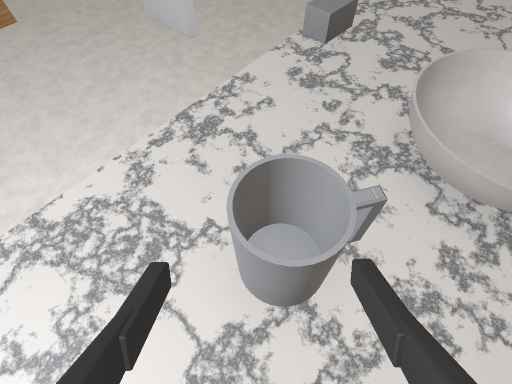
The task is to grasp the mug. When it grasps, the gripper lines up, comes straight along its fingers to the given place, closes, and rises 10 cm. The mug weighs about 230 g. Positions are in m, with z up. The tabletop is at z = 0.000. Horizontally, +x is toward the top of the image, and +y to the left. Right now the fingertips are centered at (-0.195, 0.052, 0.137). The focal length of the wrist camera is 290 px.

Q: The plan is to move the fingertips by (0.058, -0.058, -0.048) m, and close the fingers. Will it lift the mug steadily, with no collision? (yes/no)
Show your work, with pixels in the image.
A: Open fingertips: (295, 206) and (406, 204)
Their height above the table: 0.089 m
Way in: clear.
The fingers overlap it by 0.022 m from their tips.
Width at the pads: 0.006 m
Once gripped, the pads press on it about 5° from head-on.
Weight: about 230 g
Center of mass: (292, 239)
The pads can hold that.
Answer: yes
